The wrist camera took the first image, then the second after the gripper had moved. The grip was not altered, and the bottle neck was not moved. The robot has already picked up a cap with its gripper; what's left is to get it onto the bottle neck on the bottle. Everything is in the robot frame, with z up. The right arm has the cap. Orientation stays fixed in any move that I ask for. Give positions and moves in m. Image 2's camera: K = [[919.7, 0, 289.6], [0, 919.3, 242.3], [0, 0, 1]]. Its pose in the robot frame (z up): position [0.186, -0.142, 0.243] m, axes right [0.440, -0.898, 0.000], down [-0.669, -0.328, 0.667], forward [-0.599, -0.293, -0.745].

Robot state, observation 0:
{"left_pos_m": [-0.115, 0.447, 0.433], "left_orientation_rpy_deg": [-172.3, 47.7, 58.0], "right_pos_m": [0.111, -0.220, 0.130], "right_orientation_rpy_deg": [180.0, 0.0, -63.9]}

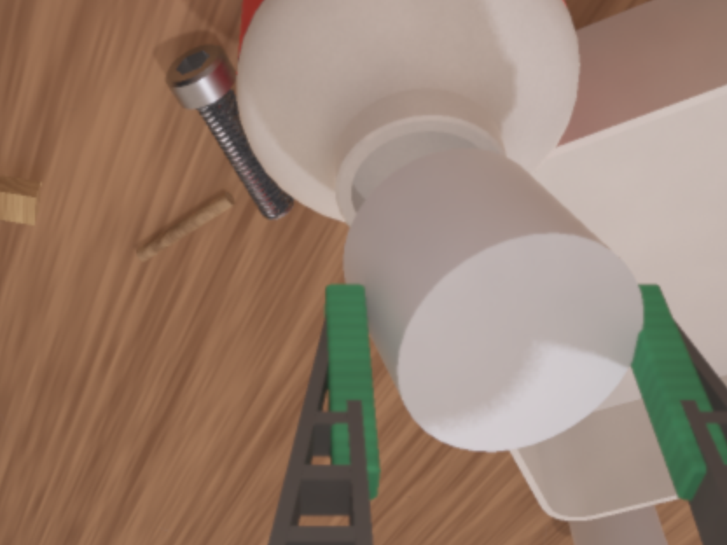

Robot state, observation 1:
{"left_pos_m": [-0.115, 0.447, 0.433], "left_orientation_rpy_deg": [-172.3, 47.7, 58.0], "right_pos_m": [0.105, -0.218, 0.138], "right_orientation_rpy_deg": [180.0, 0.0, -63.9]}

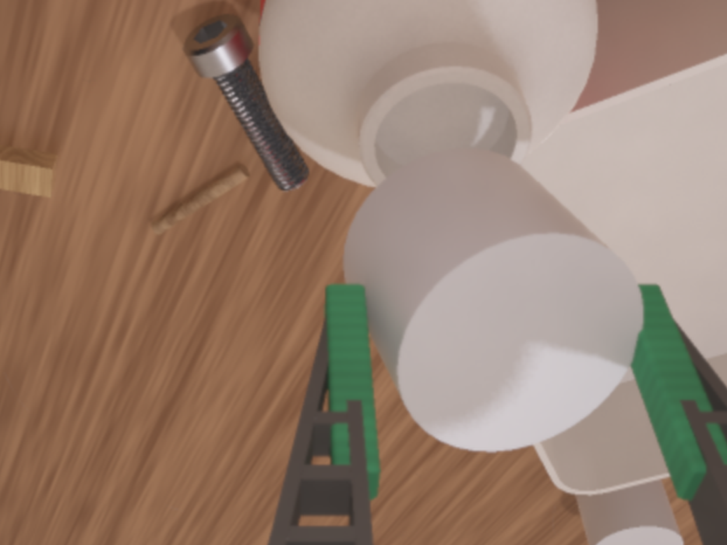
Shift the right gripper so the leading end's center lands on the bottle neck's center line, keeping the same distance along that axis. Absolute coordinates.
[0.112, -0.216, 0.138]
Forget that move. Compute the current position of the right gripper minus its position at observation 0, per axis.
[-0.006, 0.002, 0.008]
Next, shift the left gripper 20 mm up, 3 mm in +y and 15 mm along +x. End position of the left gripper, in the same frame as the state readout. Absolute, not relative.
[-0.100, 0.450, 0.453]
